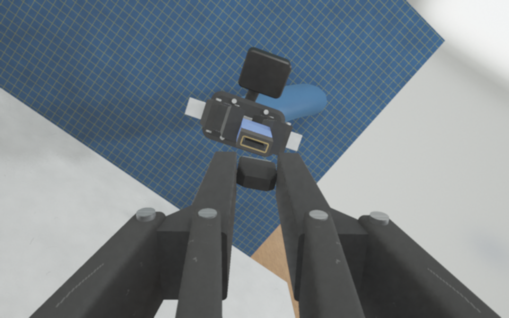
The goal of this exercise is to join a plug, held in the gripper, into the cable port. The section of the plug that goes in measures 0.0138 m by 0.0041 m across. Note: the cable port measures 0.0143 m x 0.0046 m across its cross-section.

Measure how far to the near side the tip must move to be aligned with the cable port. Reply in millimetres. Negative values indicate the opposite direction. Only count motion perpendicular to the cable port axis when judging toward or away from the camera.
+0.8
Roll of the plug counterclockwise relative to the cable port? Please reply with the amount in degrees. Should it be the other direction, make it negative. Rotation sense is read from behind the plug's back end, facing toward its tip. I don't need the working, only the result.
+8
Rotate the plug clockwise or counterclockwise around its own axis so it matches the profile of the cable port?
clockwise
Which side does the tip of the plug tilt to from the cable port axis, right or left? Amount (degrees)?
0 deg
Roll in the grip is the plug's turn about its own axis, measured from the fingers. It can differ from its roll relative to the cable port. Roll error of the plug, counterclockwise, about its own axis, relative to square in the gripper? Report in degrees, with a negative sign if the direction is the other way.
-10
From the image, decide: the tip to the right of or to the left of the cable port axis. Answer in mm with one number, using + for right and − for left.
+0.2
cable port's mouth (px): [254, 144]
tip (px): [255, 162]
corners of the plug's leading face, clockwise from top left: [242, 155], [270, 160], [268, 168], [241, 163]
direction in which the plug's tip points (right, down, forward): [0.00, -0.31, 0.95]
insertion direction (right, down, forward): [-0.01, -0.33, 0.94]
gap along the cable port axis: 27.5 mm
